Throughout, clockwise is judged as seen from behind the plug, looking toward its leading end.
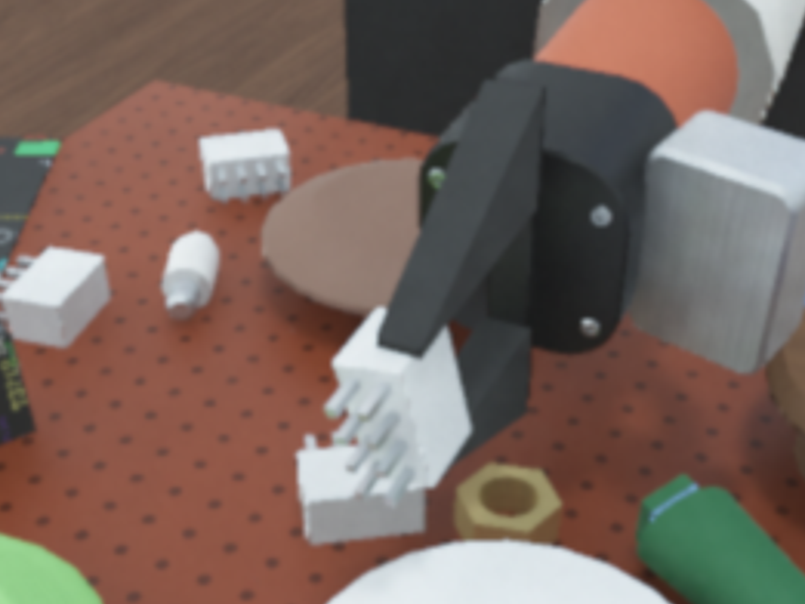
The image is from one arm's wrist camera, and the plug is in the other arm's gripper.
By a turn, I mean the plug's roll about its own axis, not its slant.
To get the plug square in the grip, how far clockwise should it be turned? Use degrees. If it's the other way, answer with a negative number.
-11.5
